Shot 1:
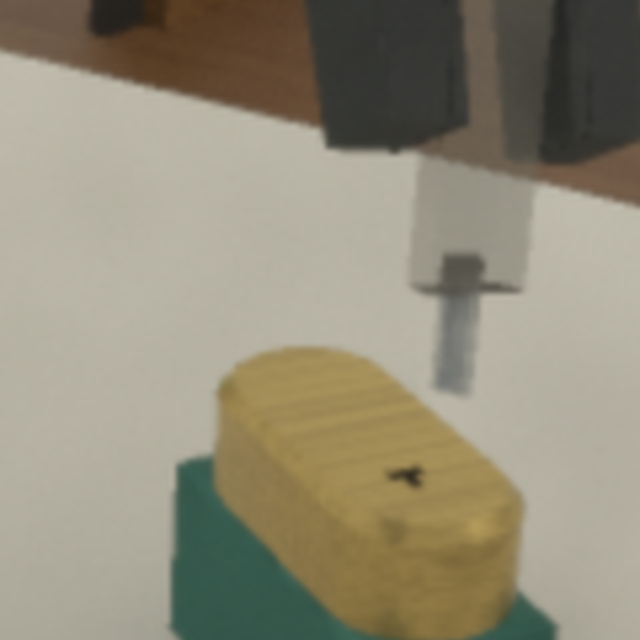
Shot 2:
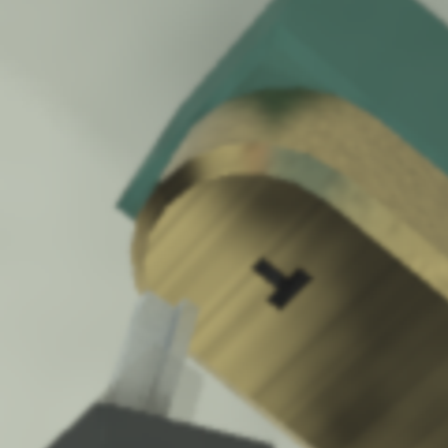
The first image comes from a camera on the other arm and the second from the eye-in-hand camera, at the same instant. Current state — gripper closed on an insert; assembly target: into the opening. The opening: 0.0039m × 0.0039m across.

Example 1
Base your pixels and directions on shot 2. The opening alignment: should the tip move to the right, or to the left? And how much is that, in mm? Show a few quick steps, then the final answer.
Tip at (163, 307), opening at (276, 278)
Gap along the axis ≈ 12.0 mm
Pushed straight in, it lands at (207, 230)
Its miss has a component of 84.0 px to the left
Scale that way ≈ 13.82 px/mm
Offset = 84.0 / 13.82 = 6.1 mm
=> Right, 6.1 mm
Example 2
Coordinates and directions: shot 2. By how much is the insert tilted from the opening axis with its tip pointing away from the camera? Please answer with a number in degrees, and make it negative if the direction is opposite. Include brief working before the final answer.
If it were straight, the insert would be seen about 32° from end-on
It's seen about 41° from end-on
Its rear end leans 41 - 32 = 9° further from the camera, so its tip points nearer to the camera
=> -9
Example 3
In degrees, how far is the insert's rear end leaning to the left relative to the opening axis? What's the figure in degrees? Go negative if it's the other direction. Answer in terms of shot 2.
-8
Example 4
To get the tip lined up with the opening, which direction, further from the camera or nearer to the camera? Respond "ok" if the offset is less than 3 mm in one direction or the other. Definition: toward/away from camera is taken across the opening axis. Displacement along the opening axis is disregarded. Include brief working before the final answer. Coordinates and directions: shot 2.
Shot 2: tip at (163, 307), opening at (276, 278)
Shot 1: tip at (456, 392), opening at (410, 478)
Let g be the gap along the axis, d the offset away from shot 2's camera, and s the offset to the right in shot 2
s ≈ -6.1 mm
In shot 2 it looks 4.9 mm out along the axis: 0.5 g + 0.87 d + 0.03 s = 4.9
In shot 1 it looks 8.3 mm out along the axis: 0.88 g + 0.34 d + 0.33 s = 8.3
Solving: g = 12.2 mm, d = -1.1 mm
=> ok
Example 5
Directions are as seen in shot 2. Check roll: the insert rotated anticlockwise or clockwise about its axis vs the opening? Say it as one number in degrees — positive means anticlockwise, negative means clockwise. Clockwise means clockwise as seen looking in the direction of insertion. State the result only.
0
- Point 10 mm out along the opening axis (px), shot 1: (418, 386)
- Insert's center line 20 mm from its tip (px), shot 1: (476, 182)
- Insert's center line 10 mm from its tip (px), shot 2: (133, 403)
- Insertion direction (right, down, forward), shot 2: [0.40, -0.55, 0.73]
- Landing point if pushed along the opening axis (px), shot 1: (446, 506)
